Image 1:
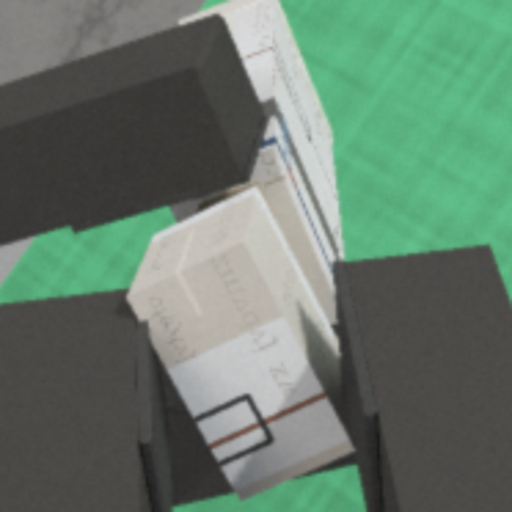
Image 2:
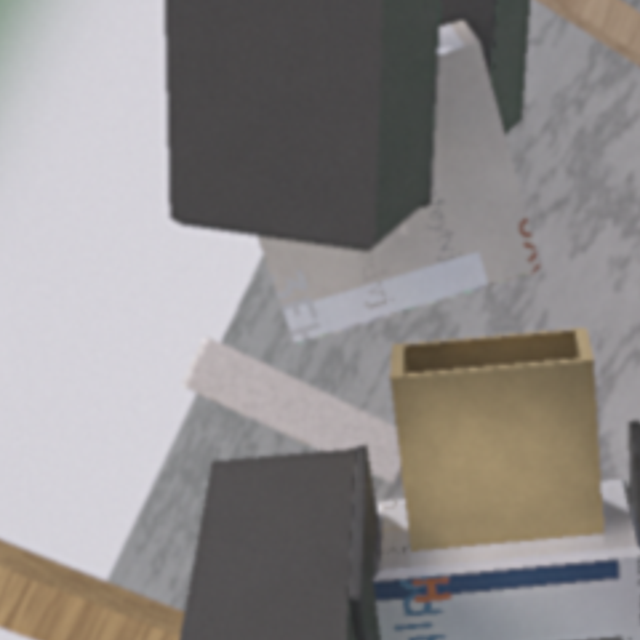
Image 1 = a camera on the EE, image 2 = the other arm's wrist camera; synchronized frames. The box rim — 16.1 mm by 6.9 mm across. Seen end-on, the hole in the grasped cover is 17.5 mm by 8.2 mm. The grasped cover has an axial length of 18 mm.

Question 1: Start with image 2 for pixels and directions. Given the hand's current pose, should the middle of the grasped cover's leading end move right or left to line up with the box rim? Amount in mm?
5.6 mm right
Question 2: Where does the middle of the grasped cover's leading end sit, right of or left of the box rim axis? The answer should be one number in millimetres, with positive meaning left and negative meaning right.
5.6
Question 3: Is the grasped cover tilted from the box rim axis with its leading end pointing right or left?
Right
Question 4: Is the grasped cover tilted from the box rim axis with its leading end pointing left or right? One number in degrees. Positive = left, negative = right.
-11
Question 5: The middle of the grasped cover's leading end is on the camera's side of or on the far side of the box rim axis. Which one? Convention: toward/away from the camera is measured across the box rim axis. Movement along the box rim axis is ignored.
Far side
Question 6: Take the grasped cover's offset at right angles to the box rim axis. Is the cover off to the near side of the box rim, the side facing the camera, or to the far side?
far
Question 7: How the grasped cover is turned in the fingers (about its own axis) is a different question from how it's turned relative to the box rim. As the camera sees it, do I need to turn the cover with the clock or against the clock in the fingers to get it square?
with
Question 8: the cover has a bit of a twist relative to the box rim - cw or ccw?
ccw
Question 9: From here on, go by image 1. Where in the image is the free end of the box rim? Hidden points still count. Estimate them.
(257, 331)
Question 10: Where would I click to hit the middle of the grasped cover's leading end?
(255, 303)
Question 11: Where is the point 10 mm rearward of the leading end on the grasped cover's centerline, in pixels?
(248, 340)
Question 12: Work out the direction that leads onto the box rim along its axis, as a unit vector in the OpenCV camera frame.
[-0.02, -0.44, 0.90]
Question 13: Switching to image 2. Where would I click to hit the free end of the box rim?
(490, 351)
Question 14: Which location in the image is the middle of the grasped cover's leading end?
(413, 287)
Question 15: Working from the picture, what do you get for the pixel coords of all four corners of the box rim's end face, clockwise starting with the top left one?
(391, 344), (586, 327), (594, 359), (389, 377)
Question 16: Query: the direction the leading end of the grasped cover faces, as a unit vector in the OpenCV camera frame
[0.25, 0.87, 0.42]
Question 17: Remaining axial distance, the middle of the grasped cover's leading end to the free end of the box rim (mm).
5.3 mm
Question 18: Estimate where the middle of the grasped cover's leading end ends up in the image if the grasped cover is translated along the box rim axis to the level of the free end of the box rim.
(420, 348)
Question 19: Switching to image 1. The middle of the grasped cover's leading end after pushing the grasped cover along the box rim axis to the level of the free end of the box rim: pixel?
(255, 276)
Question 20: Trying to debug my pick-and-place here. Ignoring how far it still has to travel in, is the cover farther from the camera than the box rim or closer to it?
Closer
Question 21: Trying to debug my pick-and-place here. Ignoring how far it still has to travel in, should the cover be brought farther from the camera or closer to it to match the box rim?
Farther
